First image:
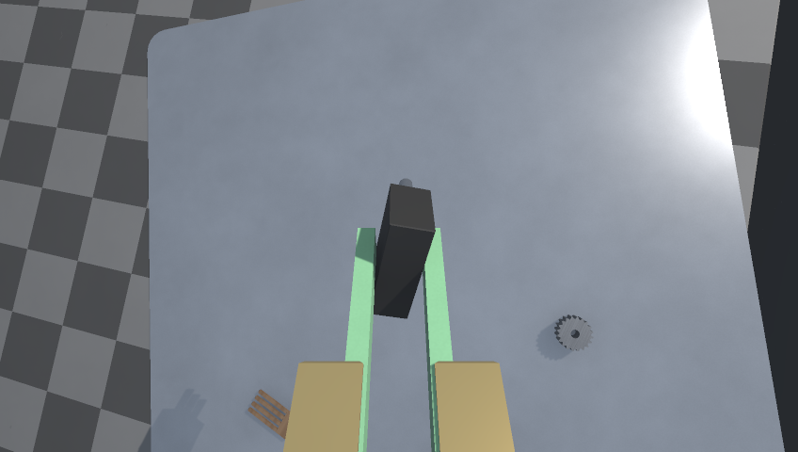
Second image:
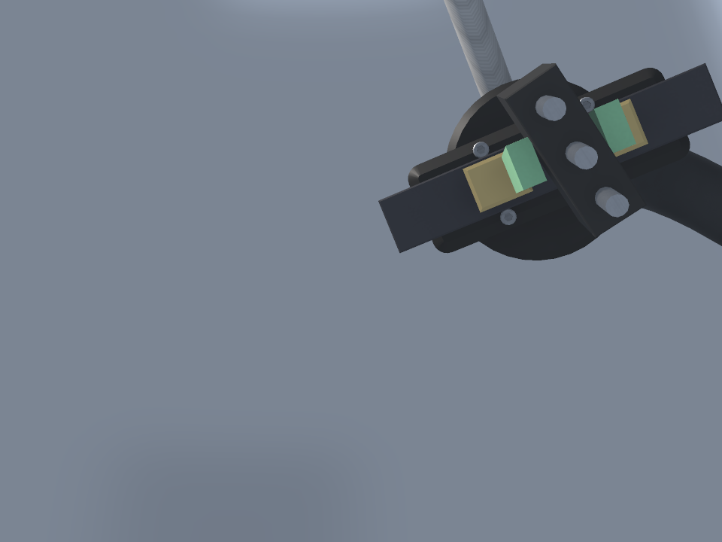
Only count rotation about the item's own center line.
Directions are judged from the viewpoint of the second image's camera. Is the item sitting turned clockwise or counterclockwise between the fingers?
Counterclockwise

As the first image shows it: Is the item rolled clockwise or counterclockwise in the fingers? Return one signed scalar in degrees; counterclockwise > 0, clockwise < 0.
-12

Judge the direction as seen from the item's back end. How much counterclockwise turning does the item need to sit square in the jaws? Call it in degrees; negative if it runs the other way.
12

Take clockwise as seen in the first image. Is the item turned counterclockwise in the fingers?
No

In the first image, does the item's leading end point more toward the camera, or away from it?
Away
